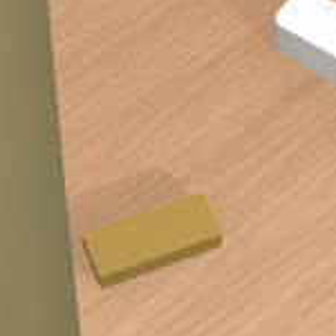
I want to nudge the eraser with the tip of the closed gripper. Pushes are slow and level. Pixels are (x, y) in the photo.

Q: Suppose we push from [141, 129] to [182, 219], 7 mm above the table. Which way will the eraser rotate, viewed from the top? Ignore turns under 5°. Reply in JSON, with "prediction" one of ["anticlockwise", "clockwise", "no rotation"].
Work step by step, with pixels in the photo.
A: In the photo, it goes mostly down.
The center of mass is at [152, 240].
The push's line passes right of the center of mass.
Pushing down, right of the center of mass, turns it clockwise.
Answer: {"prediction": "clockwise"}
